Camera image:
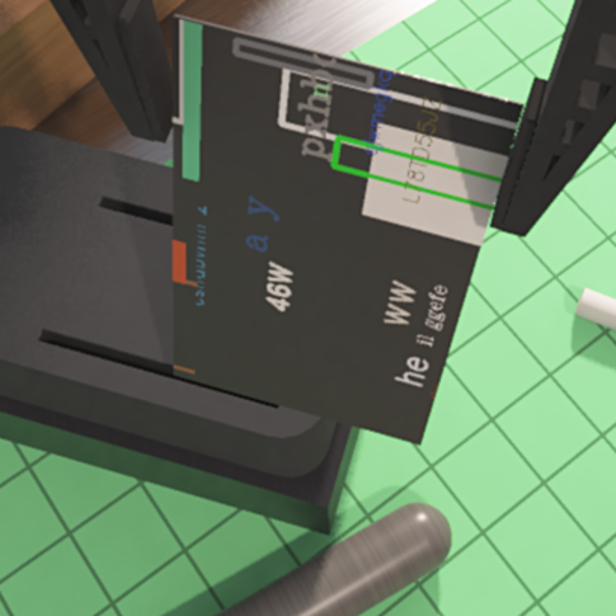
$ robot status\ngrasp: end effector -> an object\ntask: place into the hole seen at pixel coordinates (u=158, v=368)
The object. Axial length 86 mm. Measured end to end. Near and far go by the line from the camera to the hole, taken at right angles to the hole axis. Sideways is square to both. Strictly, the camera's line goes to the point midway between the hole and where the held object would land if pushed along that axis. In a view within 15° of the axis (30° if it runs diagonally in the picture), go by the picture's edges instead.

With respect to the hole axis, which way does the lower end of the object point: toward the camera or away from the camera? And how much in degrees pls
toward, 17 degrees
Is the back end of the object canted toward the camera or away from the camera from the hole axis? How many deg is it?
away, 17 degrees
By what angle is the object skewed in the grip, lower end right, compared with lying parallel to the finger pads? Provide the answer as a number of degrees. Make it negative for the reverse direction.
-1
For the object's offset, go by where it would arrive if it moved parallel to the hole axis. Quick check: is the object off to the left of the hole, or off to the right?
It's off to the right.
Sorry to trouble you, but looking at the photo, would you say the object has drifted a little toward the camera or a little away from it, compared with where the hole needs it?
toward
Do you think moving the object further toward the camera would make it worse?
Yes
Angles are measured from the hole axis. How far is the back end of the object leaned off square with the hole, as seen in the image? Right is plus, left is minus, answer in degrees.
14°
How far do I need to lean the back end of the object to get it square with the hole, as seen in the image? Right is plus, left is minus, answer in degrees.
-14°
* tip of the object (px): [296, 408]
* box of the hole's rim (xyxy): [37, 329, 281, 408]
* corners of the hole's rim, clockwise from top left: [42, 329], [281, 396], [277, 408], [37, 340]
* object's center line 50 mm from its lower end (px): [321, 235]
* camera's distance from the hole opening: 21.7 cm
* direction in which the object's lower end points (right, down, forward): [-0.13, 0.72, 0.68]
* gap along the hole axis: 7.3 mm
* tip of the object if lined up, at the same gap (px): [152, 357]
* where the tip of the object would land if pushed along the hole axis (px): [297, 418]
